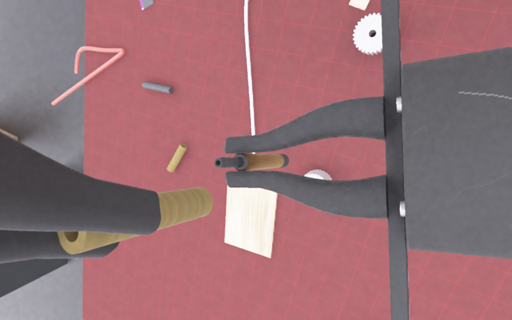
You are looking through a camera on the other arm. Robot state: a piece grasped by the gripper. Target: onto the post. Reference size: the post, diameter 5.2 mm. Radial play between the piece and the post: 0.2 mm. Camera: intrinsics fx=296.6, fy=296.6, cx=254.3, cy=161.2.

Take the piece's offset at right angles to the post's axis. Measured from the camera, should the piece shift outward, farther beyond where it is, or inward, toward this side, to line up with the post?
Outward

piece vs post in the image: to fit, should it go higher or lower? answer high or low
high
